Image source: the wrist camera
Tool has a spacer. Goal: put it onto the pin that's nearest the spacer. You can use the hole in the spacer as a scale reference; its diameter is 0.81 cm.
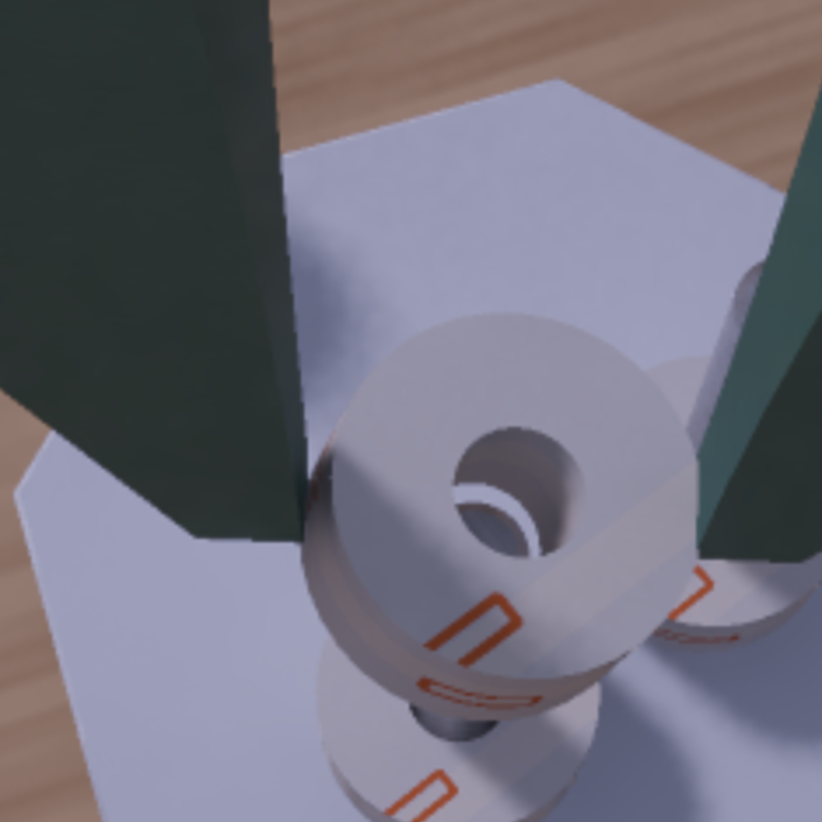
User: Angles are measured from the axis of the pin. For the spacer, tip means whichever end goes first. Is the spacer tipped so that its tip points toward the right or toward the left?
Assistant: Its tip points toward the left.
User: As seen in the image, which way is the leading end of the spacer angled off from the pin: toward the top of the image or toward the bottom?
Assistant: bottom
